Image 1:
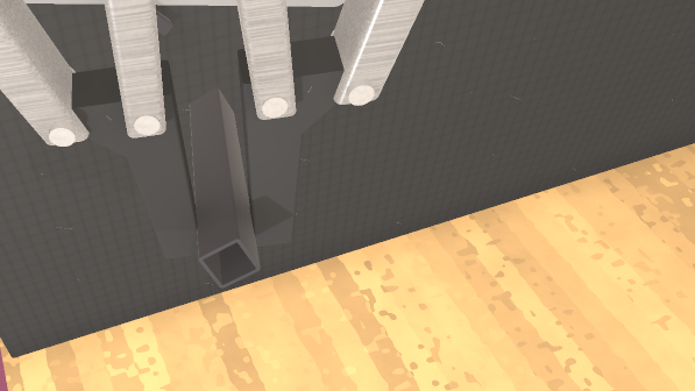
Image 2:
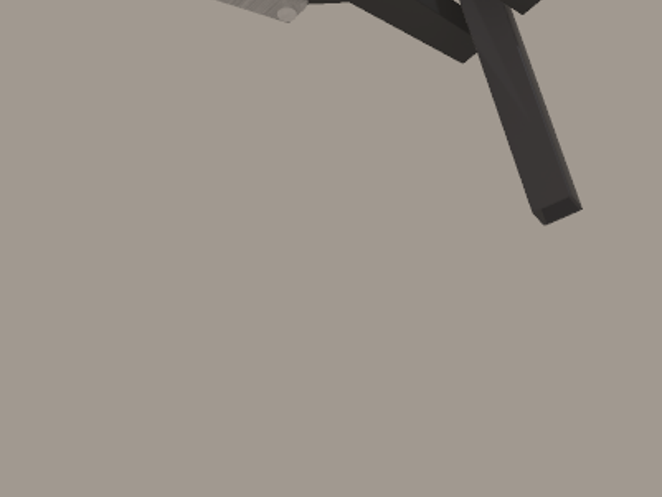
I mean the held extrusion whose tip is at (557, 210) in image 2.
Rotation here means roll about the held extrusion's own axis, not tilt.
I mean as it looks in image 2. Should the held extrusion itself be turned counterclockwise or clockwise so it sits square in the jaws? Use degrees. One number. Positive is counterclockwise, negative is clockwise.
24
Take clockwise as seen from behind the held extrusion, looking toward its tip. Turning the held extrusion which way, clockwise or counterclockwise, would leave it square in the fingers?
Clockwise
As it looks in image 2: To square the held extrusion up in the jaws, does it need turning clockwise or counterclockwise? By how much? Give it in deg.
Counterclockwise, 24°
